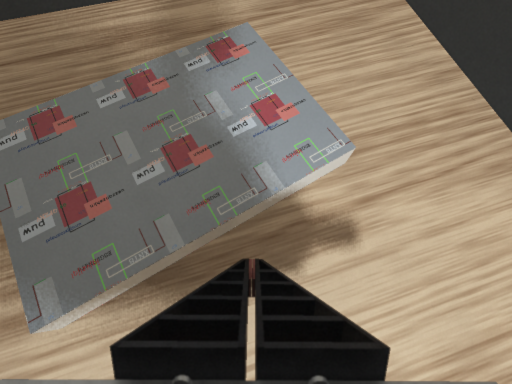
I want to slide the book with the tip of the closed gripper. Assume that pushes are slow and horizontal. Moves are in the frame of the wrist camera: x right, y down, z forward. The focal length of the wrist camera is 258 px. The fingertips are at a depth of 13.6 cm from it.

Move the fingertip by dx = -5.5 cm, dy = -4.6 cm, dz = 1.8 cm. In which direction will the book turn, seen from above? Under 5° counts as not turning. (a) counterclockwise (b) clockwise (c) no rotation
b

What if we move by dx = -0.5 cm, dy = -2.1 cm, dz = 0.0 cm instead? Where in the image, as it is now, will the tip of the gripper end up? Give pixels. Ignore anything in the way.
(242, 228)

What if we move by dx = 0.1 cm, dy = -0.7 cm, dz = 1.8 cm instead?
(254, 247)

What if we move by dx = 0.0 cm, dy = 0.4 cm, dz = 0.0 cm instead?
(252, 275)

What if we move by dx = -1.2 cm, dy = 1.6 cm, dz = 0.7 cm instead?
(231, 292)

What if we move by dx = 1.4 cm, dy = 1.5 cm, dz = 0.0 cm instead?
(279, 296)

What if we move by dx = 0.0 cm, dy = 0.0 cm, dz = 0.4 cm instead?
(252, 265)
